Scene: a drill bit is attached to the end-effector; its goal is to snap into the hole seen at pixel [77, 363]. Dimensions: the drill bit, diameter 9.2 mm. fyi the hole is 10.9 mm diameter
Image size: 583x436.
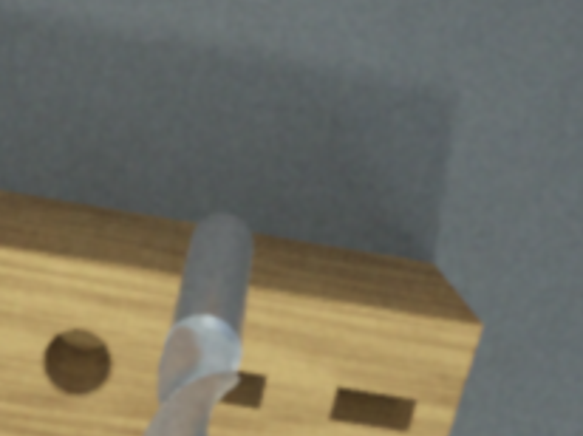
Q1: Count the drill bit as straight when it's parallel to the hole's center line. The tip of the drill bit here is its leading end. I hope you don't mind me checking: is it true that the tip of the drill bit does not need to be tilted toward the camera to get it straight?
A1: Yes
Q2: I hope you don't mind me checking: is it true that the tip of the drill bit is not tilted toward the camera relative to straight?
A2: No
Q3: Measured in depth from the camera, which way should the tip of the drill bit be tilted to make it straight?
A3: Away from the camera
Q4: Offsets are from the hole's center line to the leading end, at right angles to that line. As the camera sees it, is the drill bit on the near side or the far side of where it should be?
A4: the near side
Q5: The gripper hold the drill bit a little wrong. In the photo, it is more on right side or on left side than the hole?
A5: Right side
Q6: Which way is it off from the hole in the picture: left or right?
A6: Right
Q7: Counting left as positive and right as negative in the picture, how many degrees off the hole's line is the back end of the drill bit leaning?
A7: 5°
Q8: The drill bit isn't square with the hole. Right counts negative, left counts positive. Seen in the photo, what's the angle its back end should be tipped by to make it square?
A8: -5°
